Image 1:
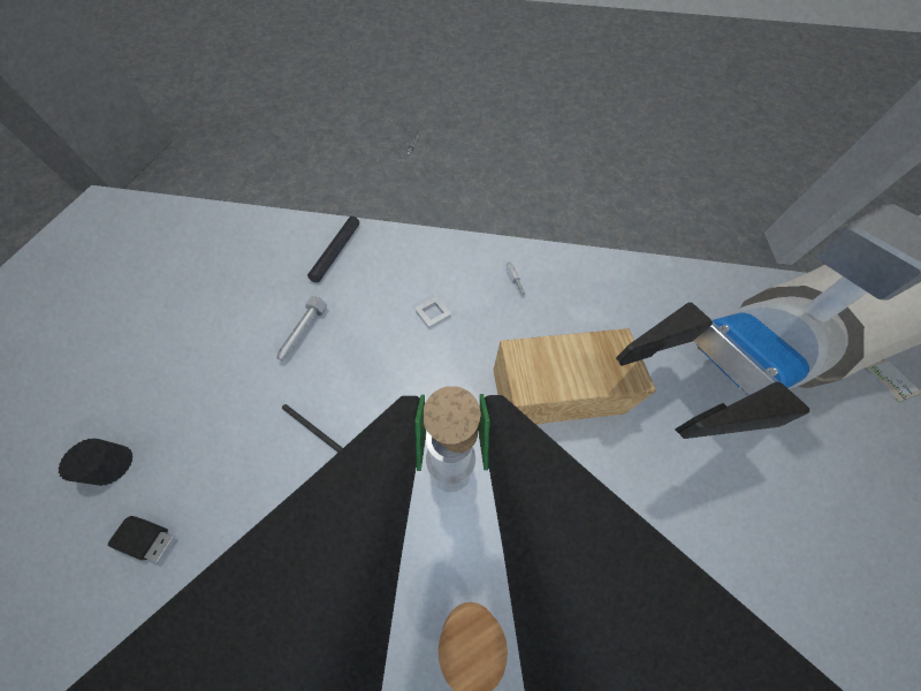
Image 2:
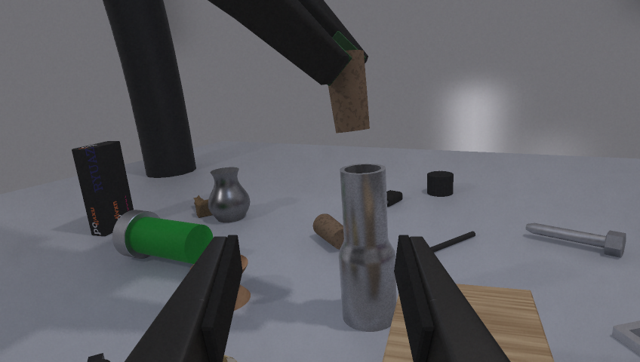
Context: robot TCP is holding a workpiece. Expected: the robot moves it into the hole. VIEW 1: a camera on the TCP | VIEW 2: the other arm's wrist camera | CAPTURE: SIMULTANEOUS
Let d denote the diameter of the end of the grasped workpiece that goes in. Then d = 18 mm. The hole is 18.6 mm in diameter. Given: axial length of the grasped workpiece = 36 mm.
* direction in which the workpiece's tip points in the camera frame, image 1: [0.06, 0.40, 0.91]
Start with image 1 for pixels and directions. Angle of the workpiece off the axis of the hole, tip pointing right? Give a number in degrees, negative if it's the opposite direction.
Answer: 5
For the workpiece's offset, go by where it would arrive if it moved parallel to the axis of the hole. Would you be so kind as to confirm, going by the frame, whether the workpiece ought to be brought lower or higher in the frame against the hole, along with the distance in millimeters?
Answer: Higher, 2.8 mm
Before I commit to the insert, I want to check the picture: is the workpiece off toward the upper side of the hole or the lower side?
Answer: It's off toward the lower side in the picture.
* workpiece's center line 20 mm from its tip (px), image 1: (455, 423)
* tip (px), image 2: (352, 130)
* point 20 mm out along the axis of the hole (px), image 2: (360, 129)
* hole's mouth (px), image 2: (362, 168)
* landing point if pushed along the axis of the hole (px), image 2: (354, 170)
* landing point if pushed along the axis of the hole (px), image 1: (458, 443)
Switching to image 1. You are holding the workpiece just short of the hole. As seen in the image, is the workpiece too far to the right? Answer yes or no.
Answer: Yes
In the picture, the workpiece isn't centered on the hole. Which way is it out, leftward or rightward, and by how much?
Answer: Rightward, 3.7 mm
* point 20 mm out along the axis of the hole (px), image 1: (450, 425)
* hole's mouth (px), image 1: (450, 437)
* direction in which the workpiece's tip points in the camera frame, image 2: [0.13, 0.98, 0.14]
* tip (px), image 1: (458, 432)
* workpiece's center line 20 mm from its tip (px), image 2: (347, 89)
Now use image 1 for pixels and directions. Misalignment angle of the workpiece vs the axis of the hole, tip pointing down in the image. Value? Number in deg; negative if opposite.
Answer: -6
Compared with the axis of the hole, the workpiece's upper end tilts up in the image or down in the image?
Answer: down
